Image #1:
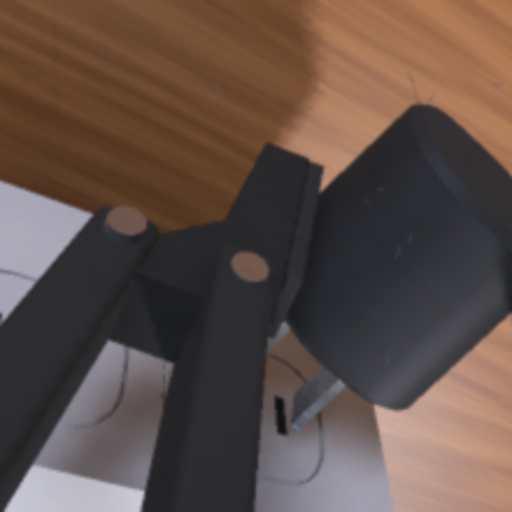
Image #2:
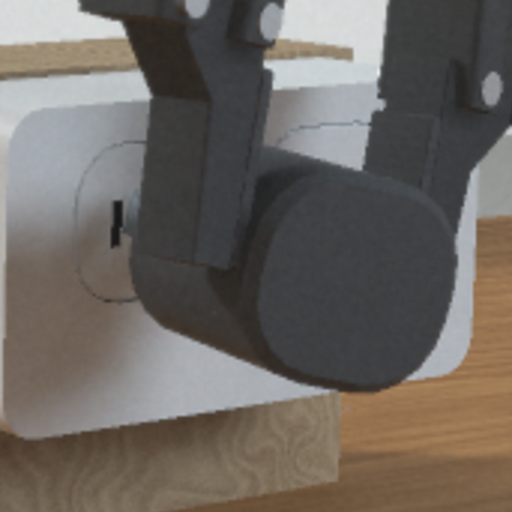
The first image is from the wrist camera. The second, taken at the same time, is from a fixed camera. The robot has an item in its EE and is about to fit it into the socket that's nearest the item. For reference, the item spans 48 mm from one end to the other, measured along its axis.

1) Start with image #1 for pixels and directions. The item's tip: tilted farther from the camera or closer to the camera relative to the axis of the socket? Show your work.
If it were straight, the item would be seen about 51° from end-on
It's seen about 59° from end-on
Its rear end leans 59 - 51 = 8° farther from the camera, so its tip points closer to the camera
Answer: Closer
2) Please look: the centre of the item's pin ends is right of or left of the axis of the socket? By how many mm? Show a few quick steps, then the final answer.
Tip at [264, 388], socket at [245, 405]
Gap along the axis ≈ 4.5 mm
Pushed straight in, it lands at [249, 410]
Its miss has a component of 5.7 px right
Scale that way ≈ 6.57 px/mm
Offset = 5.7 / 6.57 = 0.9 mm
Answer: Right, 0.9 mm
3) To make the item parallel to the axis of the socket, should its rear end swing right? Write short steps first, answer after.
Tip at [264, 388]
30 mm back along its center line: [402, 259]
If it were straight, that would be at [370, 243]
The difference has a component of 35.5 px right
At about 6.78 px/mm, that's 35.5 / 6.78 = 5.2 mm
Its rear end leans asin(5.2 / 30) = 10° that way, so its tip points left
Answer: No
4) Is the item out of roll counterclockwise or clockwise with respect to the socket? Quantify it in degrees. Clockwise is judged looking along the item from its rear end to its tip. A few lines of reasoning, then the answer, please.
Across its tip, its midline runs from [231, 360] to [297, 416]
Matched to the socket, that would run from [230, 369] to [297, 407]
So it's rolled about 14° clockwise
Answer: Clockwise, 14°
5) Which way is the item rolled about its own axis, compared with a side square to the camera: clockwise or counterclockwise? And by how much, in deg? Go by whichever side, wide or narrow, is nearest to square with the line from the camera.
Counterclockwise, 26°
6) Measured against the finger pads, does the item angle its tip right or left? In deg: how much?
Left, 22°
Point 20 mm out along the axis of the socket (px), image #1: [314, 310]
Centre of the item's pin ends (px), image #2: [169, 220]
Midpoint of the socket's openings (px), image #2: [151, 220]
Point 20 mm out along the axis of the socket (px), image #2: [248, 240]
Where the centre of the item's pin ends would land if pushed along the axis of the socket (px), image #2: [148, 216]
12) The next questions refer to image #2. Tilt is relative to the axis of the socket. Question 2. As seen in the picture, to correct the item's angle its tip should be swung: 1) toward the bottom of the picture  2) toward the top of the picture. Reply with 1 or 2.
1
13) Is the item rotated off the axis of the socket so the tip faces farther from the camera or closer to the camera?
Farther
